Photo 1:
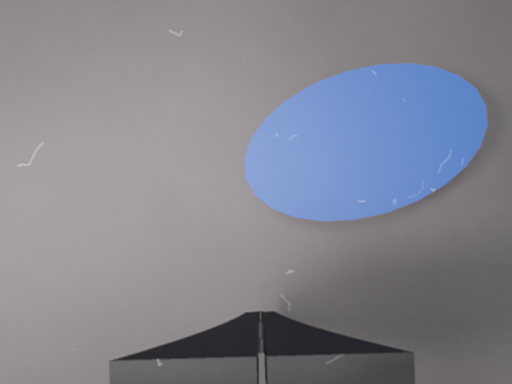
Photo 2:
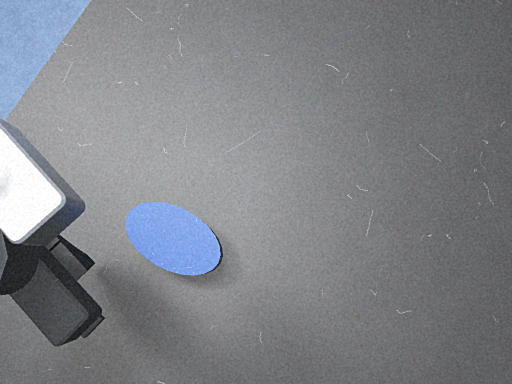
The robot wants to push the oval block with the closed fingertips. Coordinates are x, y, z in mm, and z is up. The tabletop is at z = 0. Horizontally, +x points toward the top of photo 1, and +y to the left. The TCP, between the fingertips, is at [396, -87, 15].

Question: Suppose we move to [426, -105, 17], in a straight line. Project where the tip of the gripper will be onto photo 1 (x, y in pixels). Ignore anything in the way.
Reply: [303, 253]

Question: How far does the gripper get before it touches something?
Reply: All the way
